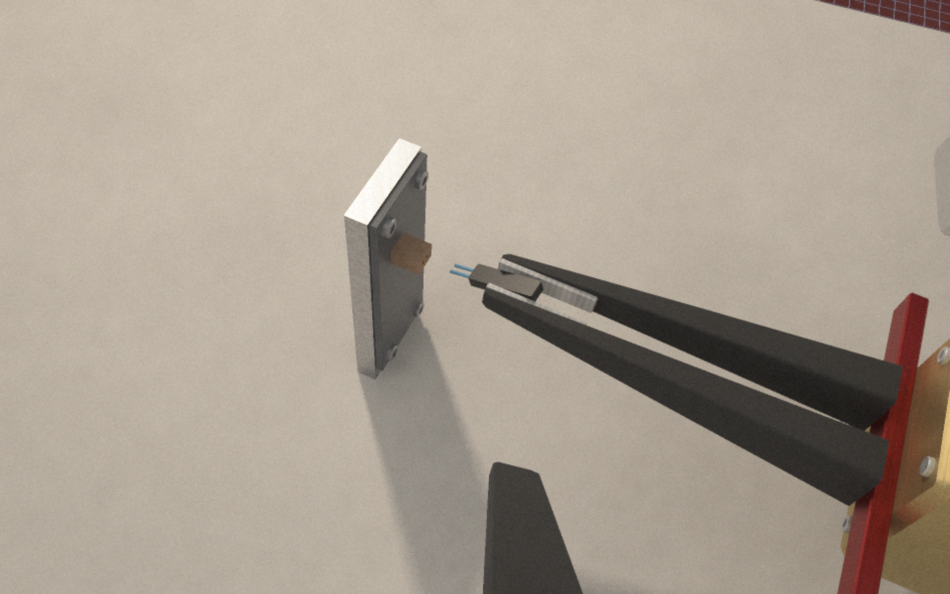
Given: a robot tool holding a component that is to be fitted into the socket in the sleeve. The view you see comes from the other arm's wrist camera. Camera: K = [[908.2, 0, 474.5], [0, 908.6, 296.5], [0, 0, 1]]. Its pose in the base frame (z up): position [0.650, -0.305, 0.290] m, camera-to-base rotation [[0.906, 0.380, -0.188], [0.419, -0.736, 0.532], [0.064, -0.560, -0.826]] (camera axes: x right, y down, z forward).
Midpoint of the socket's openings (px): [425, 259]
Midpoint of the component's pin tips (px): [452, 268]
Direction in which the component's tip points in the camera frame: [-0.83, -0.25, 0.50]
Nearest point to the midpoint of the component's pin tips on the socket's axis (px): [453, 271]
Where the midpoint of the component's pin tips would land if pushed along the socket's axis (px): [424, 256]
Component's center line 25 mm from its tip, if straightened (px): [528, 299]

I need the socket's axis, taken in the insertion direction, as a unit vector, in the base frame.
[-1.00, 0.00, 0.00]

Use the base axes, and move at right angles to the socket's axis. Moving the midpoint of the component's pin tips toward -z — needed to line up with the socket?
Yes

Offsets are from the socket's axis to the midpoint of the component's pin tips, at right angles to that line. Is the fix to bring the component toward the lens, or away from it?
Away from the lens, 2.1 mm.

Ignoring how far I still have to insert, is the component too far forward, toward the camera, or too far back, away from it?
It's too far forward.

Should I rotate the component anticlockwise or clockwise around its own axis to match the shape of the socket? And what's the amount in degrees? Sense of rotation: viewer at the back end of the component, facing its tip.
Hard to tell from this view: somewhere between 9 deg clockwise and 34 deg anticlockwise. A closer look or another angle would help.

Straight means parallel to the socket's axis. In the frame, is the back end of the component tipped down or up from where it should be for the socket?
up

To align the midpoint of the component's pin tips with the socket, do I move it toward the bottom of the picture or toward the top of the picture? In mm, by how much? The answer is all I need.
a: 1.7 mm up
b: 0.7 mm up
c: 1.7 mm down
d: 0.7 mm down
d

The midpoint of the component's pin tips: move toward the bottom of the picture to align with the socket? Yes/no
Yes

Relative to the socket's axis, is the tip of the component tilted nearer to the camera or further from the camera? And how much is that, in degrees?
Further, 19 deg

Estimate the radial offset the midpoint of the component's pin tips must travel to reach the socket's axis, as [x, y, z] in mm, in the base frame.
[0.0, 0.5, -2.1]
